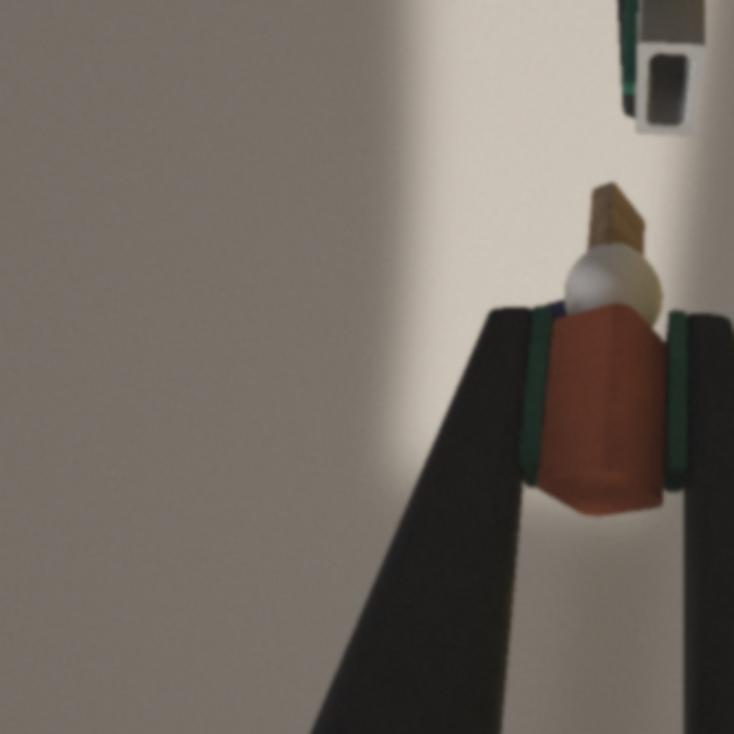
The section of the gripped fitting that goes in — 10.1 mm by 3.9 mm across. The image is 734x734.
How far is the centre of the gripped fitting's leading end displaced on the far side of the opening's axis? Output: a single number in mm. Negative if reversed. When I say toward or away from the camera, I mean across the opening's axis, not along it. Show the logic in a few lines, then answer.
Leading end at (619, 205), opening at (668, 92)
Gap along the axis ≈ 2.7 mm
Pushed straight in, it lands at (620, 191)
Its miss has a component of 99.8 px away from the camera
Scale that way ≈ 5.48 px/mm
Offset = 99.8 / 5.48 = 18.2 mm
=> 18.2

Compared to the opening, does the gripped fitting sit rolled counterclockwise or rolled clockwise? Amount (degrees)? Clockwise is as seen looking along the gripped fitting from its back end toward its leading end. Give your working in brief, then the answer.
Across its leading end, its midline runs from (608, 209) to (630, 201)
Matched to the opening, that would run from (606, 205) to (632, 206)
So it's rolled about 30° counterclockwise
=> counterclockwise, 30 degrees

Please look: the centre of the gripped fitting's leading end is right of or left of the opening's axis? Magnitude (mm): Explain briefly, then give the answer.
Leading end at (619, 205), opening at (668, 92)
Gap along the axis ≈ 2.7 mm
Pushed straight in, it lands at (620, 191)
Its miss has a component of 45.4 px left
Scale that way ≈ 7.35 px/mm
Offset = 45.4 / 7.35 = 6.2 mm
=> left, 6.2 mm

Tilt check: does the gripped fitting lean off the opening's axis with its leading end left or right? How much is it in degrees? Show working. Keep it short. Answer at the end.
Leading end at (619, 205)
30 mm back along its center line: (608, 388)
If it were straight, that would be at (611, 388)
The difference has a component of 3.6 px left
At about 7.76 px/mm, that's 3.6 / 7.76 = 0.5 mm
Its back end leans asin(0.5 / 30) = 1° that way, so its leading end points right
=> right, 1 degree

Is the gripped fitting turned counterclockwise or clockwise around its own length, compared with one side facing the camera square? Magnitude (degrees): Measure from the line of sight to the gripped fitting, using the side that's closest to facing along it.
counterclockwise, 32 degrees

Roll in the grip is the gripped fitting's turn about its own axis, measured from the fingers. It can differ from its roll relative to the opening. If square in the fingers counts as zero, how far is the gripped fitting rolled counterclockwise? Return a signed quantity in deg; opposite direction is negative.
30
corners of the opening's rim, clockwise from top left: (650, 54), (691, 55), (684, 127), (647, 125)
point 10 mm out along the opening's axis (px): (667, 152)
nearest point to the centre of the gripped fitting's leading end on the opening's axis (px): (668, 108)
